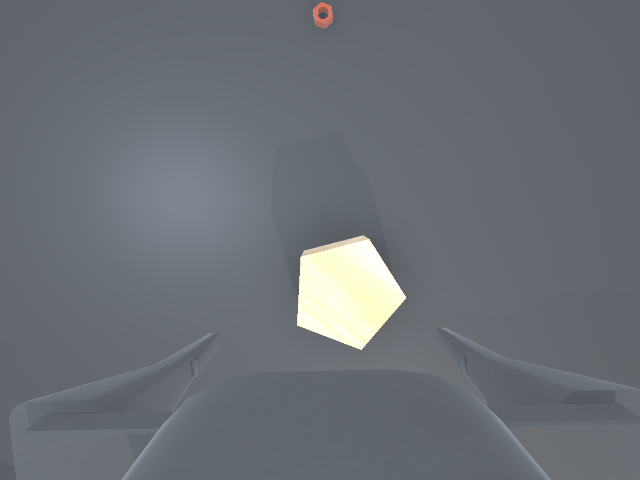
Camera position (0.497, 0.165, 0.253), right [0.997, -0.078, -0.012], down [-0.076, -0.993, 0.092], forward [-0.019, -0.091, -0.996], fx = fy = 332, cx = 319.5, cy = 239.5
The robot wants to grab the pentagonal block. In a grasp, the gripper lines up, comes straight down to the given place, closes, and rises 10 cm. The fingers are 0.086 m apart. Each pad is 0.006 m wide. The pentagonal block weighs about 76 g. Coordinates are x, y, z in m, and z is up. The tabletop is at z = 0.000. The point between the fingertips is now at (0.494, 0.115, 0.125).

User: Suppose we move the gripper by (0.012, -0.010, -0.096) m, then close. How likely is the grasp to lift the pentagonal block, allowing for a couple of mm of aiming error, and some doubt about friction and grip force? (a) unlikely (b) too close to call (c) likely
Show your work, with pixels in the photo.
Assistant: Open fingertips: (282, 298) and (407, 295)
Their height above the table: 0.029 m
Way in: clear.
The fingers overlap it by 0.005 m from their tips.
Width at the pads: 0.072 m
Once gripped, the pads press on it head-on.
Weight: about 76 g
Center of mass: (345, 288), 0.006 m horizontally from the middle of where it's gripped
The pads can hold that.
Answer: c
